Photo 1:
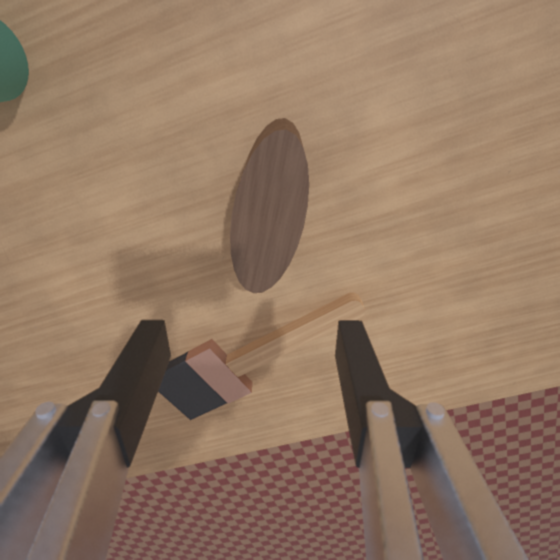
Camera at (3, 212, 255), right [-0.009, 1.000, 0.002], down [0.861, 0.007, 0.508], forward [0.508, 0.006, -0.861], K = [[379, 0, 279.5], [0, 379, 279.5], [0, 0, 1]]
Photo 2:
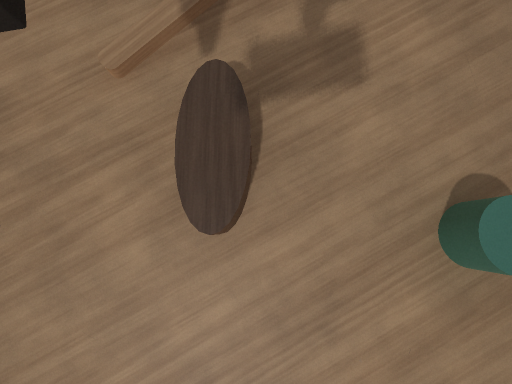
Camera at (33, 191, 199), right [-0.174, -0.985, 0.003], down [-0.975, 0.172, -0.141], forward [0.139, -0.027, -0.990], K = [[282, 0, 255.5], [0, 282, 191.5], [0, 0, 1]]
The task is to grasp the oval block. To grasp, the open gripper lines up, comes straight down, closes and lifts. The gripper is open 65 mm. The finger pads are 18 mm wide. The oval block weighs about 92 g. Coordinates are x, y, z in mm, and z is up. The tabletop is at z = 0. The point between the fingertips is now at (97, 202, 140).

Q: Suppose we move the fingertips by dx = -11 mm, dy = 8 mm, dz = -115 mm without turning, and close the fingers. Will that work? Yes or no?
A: Yes
